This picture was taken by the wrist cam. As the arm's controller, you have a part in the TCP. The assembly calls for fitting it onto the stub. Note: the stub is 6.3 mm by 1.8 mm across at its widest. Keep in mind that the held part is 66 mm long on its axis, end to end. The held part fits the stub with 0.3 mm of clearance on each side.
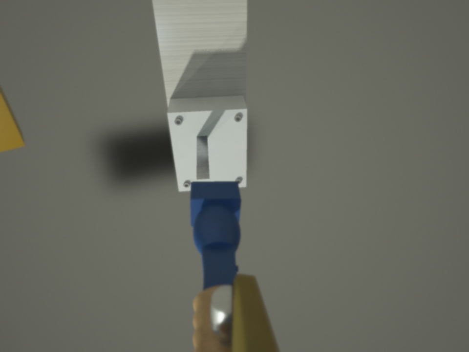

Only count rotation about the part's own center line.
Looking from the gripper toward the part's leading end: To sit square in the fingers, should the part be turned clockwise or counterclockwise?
clockwise

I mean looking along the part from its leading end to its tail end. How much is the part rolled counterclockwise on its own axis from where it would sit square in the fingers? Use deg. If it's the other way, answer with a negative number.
-10

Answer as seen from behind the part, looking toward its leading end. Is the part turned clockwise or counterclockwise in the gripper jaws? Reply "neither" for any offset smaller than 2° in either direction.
counterclockwise

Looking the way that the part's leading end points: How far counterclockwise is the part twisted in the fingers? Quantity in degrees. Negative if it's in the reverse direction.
10
